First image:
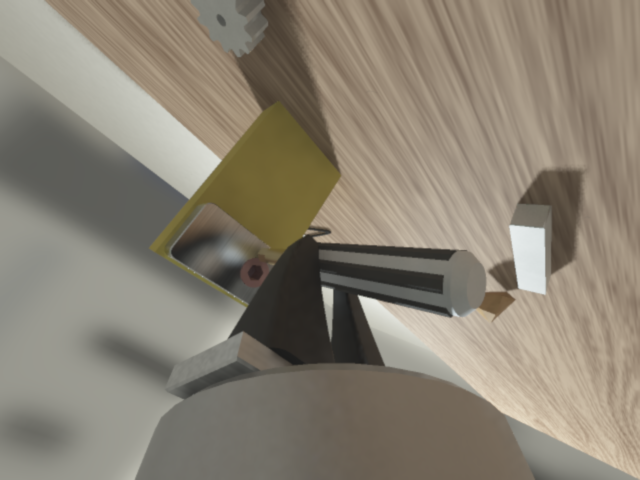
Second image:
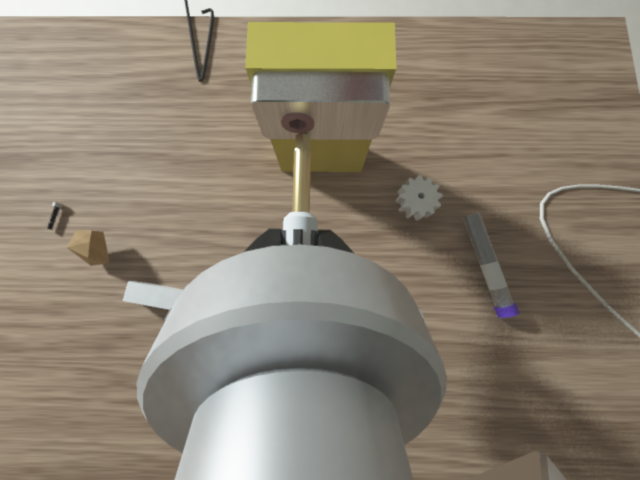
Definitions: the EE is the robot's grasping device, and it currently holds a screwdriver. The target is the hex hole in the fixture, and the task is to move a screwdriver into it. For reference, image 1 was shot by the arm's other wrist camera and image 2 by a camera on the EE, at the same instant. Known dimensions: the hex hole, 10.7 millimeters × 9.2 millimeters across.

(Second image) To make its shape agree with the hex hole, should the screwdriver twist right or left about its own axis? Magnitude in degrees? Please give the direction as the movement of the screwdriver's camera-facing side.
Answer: Left, 4°
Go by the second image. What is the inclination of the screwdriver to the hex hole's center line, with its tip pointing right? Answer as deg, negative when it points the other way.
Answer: 0
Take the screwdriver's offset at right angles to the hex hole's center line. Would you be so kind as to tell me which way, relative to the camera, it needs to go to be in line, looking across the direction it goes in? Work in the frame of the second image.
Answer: Toward the camera
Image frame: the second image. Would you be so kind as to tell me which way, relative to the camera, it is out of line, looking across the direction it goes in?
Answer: Away from the camera
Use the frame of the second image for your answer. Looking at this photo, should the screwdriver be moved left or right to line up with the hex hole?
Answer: It should be moved left.
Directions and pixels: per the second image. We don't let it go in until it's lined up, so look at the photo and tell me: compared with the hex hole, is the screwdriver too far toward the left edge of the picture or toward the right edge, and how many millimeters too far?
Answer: Toward the right edge, 3 mm
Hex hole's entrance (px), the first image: (255, 272)
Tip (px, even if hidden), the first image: (264, 254)
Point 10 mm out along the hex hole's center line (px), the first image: (262, 275)
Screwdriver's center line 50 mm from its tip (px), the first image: (314, 262)
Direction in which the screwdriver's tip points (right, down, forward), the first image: [-0.63, -0.03, 0.77]
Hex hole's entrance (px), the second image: (297, 124)
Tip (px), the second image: (303, 136)
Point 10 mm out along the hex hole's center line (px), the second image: (297, 141)
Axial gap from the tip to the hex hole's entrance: 0 mm
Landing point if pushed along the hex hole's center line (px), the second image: (303, 135)
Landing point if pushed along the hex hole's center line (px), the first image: (263, 254)
